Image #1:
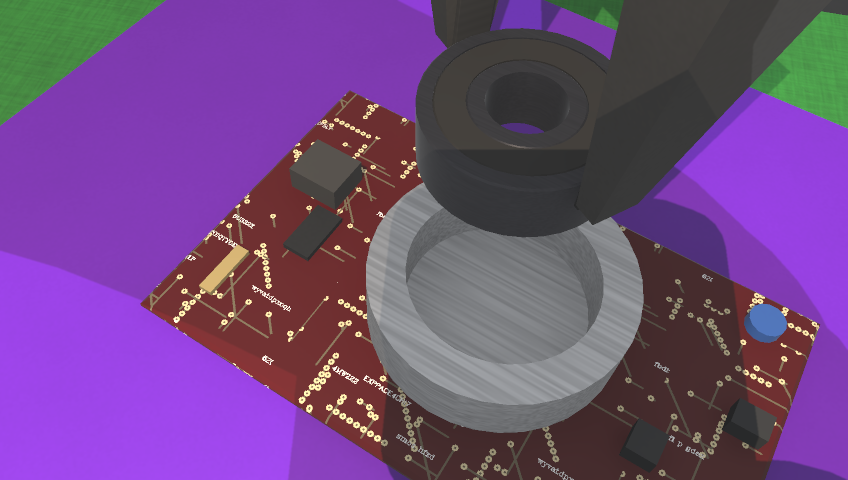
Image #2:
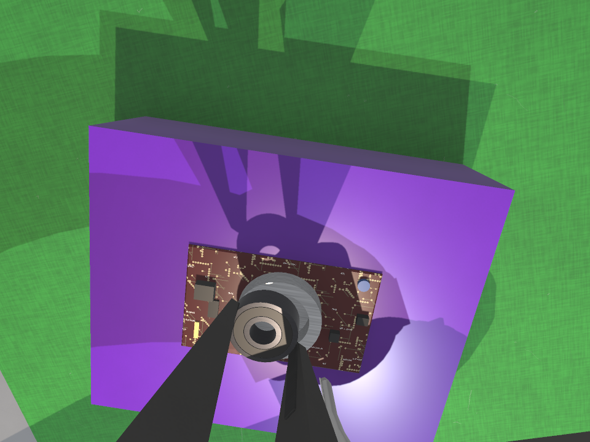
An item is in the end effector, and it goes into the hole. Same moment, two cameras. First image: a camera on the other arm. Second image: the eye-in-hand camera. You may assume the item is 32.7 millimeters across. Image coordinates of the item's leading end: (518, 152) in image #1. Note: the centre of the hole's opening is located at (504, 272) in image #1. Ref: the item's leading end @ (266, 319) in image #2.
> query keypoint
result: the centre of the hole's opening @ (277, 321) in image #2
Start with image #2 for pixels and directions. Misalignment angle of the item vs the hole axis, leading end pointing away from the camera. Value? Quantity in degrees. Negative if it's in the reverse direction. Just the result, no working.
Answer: -1
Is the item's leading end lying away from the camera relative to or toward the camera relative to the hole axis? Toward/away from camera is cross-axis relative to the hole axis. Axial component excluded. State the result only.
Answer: toward
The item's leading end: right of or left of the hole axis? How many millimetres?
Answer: left, 6.1 mm
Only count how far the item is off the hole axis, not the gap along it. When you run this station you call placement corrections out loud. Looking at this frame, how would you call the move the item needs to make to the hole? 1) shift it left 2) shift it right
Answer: 2
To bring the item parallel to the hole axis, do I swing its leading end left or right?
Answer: left
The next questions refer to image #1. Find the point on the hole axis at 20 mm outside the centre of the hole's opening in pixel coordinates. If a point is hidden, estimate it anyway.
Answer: (523, 201)
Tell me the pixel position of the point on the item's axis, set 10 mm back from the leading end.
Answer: (526, 107)
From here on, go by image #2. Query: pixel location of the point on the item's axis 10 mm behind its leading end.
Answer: (263, 331)
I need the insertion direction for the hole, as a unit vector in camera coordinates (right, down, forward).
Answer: [0.05, -0.31, 0.95]
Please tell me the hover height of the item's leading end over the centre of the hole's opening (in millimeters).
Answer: 16.8 mm
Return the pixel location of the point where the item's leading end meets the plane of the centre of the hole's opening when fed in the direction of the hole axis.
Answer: (269, 302)
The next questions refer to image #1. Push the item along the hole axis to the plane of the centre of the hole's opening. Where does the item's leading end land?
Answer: (504, 214)
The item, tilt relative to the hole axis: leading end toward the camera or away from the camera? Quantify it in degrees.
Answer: away, 1°
